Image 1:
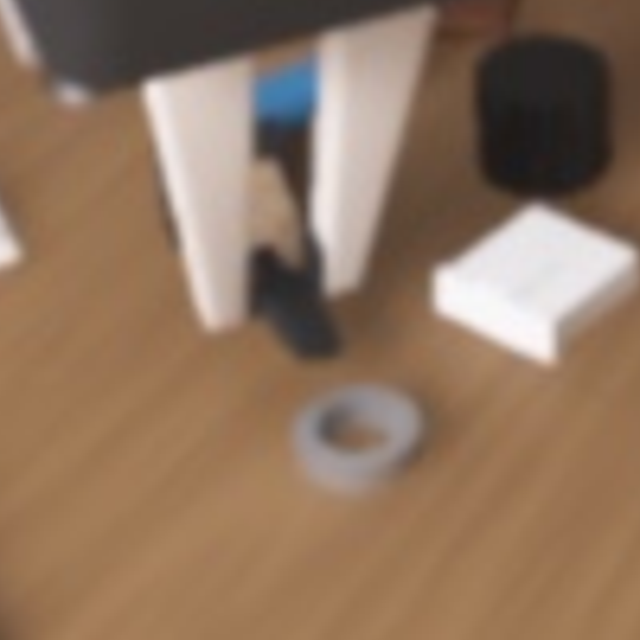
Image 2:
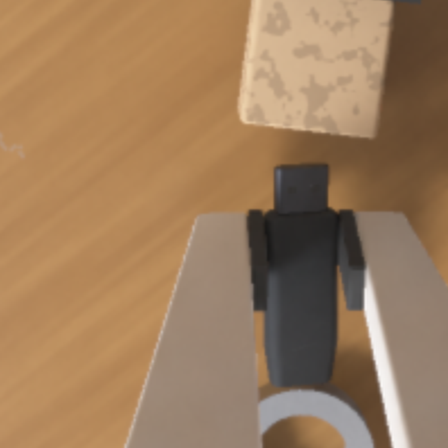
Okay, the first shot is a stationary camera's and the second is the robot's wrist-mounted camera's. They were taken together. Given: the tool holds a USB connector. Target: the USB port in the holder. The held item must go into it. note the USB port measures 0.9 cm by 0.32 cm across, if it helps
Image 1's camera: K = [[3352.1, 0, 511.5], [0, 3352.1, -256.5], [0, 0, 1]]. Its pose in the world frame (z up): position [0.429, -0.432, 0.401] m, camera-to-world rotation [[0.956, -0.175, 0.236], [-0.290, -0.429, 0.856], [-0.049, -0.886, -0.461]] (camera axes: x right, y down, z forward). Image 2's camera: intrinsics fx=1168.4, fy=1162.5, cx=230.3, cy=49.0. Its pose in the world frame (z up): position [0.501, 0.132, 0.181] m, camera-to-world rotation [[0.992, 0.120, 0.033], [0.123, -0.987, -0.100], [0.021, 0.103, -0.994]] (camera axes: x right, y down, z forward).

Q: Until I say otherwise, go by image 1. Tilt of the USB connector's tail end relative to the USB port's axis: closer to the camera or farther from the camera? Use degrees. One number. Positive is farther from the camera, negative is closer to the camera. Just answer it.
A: +2
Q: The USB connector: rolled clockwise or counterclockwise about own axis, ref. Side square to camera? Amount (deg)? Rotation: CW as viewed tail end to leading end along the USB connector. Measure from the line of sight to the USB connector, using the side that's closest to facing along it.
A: Unclear from this view: somewhere between 45 degrees clockwise and 1 degree clockwise. I'd look again from closer, or from another side.
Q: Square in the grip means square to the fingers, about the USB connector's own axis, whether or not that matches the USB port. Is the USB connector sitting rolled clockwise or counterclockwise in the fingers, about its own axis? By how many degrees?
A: Can't tell exactly from this view: probably between 20 degrees clockwise and 24 degrees counterclockwise. A closer look or another angle would help.
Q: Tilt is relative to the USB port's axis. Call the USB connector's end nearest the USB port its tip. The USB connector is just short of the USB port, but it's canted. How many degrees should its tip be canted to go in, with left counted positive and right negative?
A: -7°
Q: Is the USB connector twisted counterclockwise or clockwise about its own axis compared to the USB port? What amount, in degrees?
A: Unclear from this view: somewhere between 27 degrees clockwise and 17 degrees counterclockwise. A closer look or another angle would help.
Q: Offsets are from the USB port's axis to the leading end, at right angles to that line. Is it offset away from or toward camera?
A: Toward
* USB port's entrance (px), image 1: [254, 253]
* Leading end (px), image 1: [259, 256]
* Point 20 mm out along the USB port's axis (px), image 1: [277, 311]
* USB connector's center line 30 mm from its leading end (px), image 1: [314, 343]
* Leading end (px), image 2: [301, 165]
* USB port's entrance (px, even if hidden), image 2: [305, 123]
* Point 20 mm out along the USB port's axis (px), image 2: [287, 253]
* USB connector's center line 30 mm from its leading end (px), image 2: [300, 361]
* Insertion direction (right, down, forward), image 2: [0.12, -0.99, -0.10]
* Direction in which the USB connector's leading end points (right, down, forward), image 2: [0.00, -0.99, -0.12]
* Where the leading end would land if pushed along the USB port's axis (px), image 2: [306, 126]
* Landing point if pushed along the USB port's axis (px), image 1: [252, 240]
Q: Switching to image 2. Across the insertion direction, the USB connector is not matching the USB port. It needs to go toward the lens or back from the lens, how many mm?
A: Back from the lens, 3.2 mm.
